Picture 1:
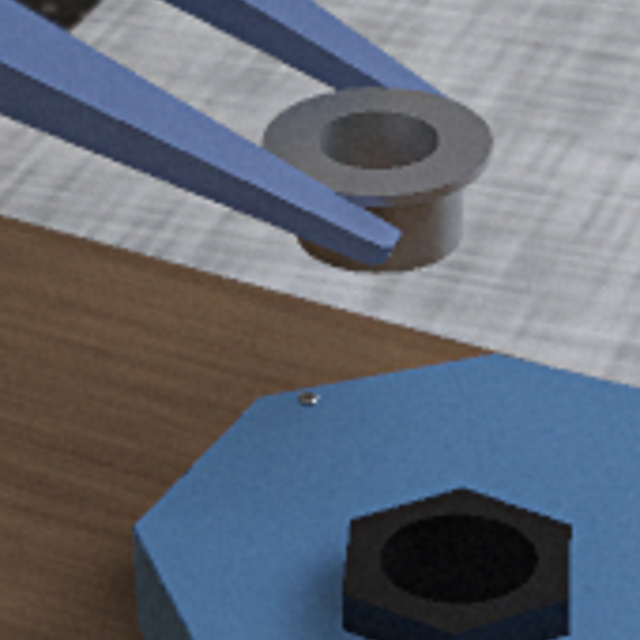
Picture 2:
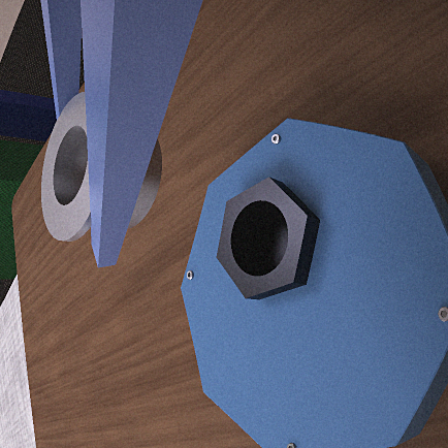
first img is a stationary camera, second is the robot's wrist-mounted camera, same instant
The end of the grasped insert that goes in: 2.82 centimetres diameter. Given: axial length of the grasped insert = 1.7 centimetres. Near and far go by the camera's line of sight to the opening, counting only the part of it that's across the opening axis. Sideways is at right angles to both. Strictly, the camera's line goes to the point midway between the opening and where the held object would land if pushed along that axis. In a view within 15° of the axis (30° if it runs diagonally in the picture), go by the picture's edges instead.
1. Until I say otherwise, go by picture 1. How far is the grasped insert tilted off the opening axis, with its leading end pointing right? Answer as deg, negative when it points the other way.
0.6
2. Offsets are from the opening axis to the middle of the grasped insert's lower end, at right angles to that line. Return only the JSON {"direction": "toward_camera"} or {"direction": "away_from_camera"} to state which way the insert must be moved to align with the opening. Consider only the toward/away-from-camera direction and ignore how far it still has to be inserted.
{"direction": "toward_camera"}
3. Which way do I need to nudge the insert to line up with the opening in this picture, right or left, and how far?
Right, 13.4 mm
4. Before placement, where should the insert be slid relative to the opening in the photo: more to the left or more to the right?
It should be slid more to the right.
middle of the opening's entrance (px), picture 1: [458, 558]
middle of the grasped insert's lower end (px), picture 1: [380, 231]
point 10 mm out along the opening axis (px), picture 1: [458, 511]
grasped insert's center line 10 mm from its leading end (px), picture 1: [378, 179]
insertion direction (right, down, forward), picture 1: [-0.05, 0.82, 0.58]
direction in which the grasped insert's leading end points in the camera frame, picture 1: [-0.04, 0.81, 0.59]
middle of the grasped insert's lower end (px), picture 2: [130, 177]
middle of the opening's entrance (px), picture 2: [257, 238]
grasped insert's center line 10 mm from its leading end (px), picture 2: [96, 170]
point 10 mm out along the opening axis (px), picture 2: [239, 233]
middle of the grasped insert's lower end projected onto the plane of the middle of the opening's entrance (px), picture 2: [283, 216]
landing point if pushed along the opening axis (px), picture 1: [384, 544]
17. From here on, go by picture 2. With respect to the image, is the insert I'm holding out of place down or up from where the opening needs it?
up
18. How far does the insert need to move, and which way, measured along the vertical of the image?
10.2 mm toward the bottom
